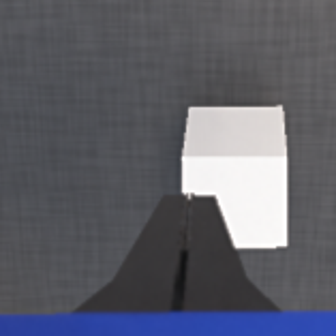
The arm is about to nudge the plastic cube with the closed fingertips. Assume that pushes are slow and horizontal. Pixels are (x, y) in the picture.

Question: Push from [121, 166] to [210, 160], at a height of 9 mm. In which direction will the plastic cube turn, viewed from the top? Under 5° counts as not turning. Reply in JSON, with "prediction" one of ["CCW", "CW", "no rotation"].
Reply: {"prediction": "no rotation"}
